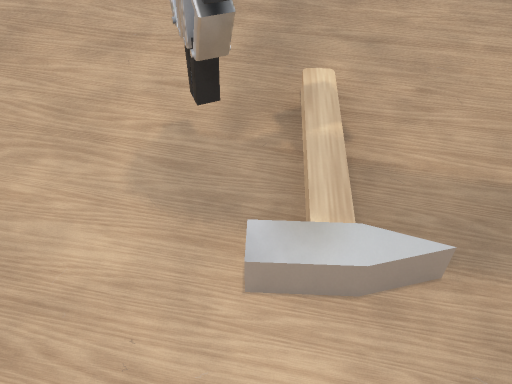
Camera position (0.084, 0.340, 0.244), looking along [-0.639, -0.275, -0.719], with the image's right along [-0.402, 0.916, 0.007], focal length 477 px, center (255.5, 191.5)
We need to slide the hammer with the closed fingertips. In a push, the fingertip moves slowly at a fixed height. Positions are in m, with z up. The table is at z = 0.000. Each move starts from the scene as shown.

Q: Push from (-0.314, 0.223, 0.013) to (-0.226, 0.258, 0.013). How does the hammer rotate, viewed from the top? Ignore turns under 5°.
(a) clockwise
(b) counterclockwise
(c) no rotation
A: c

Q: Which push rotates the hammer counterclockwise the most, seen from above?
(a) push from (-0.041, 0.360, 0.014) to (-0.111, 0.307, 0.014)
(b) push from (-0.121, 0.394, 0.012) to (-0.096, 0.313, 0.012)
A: (a)
